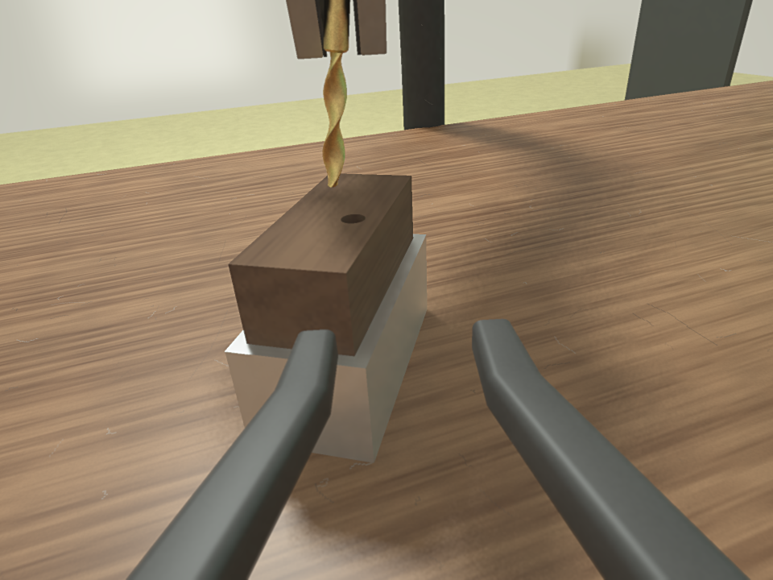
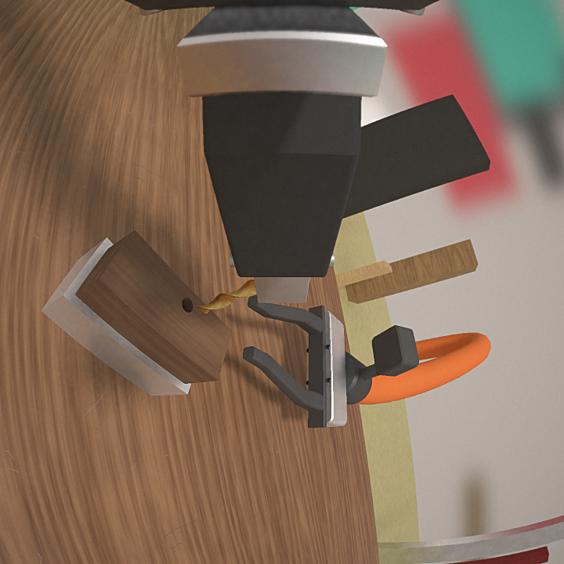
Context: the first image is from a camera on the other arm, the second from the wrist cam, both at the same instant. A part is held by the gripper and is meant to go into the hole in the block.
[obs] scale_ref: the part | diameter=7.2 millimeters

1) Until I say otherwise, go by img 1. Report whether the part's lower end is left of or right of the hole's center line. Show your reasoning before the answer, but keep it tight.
Leading end at [332, 183], hole at [353, 218]
Gap along the axis ≈ 12.5 mm
Pushed straight in, it lands at [336, 219]
Its miss has a component of 16.3 px left
Scale that way ≈ 2.97 px/mm
Offset = 16.3 / 2.97 = 5.5 mm
Final answer: Left
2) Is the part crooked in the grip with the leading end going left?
Yes
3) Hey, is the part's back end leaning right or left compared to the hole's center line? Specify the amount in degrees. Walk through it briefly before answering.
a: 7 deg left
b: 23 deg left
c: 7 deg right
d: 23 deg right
Leading end at [332, 183]
50 mm back along its center line: [337, 8]
If it were straight, that would be at [314, 7]
The difference has a component of 22.7 px right
At about 3.63 px/mm, that's 22.7 / 3.63 = 6.3 mm
Its back end leans asin(6.3 / 50) = 7° that way, so its leading end points left
Final answer: c
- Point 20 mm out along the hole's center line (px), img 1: [347, 159]
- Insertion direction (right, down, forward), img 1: [0.05, 0.86, 0.50]
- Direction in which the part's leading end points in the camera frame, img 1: [-0.07, 0.87, 0.50]
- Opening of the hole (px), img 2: [187, 305]
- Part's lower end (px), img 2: [202, 309]
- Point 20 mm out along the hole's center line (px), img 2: [214, 296]
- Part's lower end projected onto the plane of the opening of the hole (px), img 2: [186, 314]
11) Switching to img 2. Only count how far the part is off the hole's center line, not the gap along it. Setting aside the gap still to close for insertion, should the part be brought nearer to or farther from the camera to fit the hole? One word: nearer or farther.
farther
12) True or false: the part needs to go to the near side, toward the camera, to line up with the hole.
False
